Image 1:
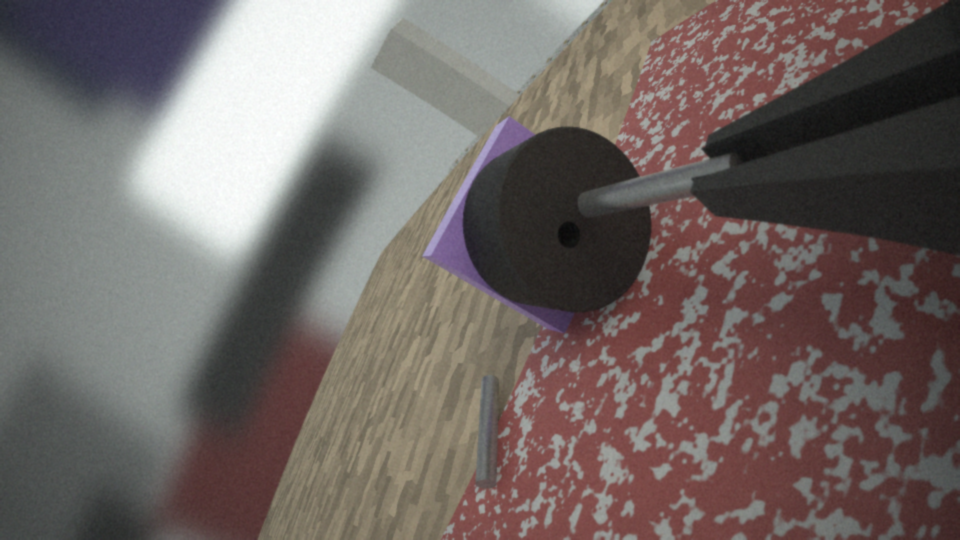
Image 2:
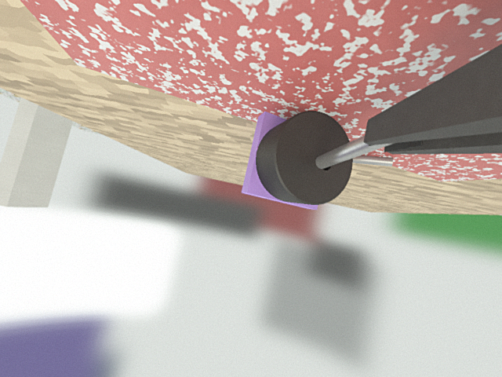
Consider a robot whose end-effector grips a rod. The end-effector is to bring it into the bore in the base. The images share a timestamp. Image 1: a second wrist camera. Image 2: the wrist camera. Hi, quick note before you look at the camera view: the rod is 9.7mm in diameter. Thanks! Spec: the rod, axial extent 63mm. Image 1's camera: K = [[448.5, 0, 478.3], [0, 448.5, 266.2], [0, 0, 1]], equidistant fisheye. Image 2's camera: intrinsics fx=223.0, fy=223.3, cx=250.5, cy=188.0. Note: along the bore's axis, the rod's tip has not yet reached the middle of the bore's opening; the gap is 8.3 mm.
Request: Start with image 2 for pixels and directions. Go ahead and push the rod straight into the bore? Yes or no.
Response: No. Tilt the rod's tail end 8° down in the image and 4° farther from the camera, pivoting on its tip. Shift the rod 1.9 mm down in the image and 11.0 mm farther from the camera. Then guide it straight in.
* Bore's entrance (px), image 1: (569, 234)
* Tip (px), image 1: (587, 204)
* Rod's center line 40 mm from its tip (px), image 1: (673, 184)
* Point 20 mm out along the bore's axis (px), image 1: (599, 231)
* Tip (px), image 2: (321, 162)
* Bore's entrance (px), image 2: (326, 164)
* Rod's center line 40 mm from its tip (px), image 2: (360, 146)
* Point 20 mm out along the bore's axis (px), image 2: (344, 161)
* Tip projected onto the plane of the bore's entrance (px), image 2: (314, 163)
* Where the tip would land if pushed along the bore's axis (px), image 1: (575, 207)
